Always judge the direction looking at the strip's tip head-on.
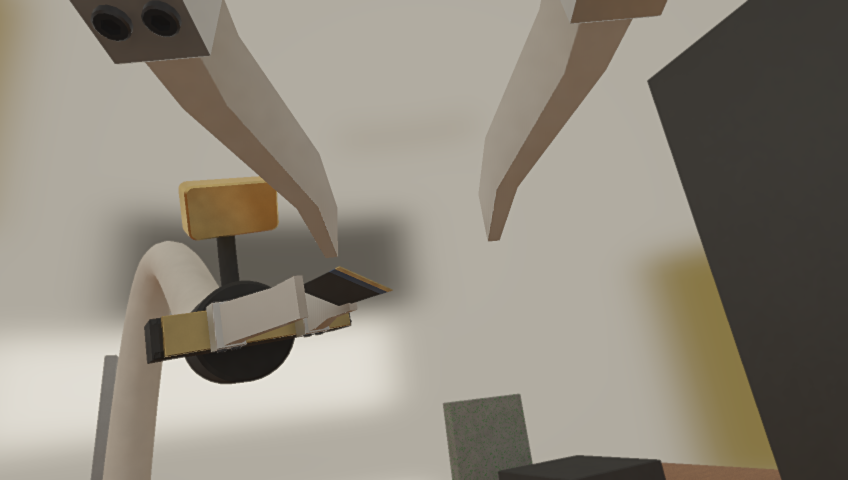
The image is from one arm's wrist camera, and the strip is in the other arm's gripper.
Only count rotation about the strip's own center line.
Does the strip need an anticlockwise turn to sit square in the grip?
yes
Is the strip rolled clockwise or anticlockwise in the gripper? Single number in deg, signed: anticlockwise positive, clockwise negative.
-28
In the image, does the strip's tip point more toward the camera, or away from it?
toward
